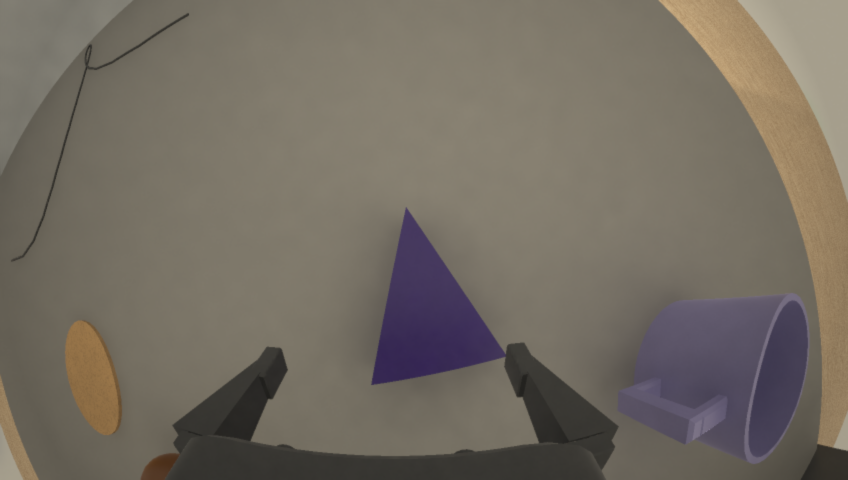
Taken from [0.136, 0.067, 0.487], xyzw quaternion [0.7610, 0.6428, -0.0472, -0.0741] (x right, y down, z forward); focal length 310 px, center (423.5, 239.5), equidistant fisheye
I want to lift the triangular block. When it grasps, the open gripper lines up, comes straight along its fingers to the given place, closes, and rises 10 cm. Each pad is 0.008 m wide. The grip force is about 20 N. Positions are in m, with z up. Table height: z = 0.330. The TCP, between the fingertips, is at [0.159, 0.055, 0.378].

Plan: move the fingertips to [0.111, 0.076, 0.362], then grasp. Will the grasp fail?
Yes.

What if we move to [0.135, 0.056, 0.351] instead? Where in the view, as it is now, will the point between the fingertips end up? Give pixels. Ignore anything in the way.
[390, 296]
